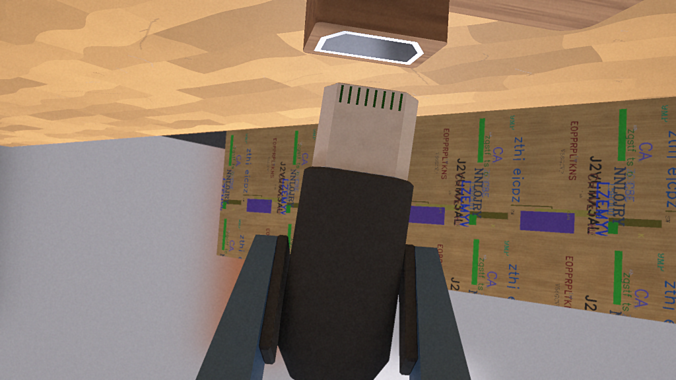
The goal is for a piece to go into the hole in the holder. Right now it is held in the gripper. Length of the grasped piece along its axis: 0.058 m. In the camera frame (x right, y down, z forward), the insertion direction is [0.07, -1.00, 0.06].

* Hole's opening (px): (371, 47)
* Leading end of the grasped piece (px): (371, 94)
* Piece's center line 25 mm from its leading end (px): (353, 214)
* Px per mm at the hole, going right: 4.7
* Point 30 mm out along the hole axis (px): (362, 188)
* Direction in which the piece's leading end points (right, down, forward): [0.15, -0.99, 0.08]
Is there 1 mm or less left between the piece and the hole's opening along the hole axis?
No
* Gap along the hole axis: 0.011 m
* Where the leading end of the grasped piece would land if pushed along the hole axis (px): (374, 44)
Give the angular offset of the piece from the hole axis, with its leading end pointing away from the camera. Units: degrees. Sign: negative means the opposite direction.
2
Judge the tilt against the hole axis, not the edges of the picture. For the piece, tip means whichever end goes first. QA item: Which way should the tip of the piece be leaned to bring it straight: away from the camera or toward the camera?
The tip should be leaned 2° toward the camera.
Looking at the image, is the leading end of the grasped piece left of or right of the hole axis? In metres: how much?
0.001 m right
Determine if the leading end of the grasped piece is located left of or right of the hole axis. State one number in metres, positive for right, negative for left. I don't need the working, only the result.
0.001
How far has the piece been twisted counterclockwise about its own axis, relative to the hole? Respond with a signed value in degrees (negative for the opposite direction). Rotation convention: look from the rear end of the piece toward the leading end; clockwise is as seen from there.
14
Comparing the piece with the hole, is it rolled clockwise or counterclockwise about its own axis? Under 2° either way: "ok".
Counterclockwise
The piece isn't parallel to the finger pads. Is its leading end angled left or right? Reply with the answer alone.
Right
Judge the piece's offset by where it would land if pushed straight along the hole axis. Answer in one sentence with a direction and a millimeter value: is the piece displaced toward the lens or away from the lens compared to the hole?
It is displaced 2 mm toward the lens.
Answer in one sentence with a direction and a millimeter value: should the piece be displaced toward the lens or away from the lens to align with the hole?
It should be displaced 2 mm away from the lens.
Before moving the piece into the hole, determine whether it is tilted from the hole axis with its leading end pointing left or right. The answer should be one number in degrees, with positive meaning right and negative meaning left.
5
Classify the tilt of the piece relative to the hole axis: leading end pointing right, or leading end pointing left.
Right
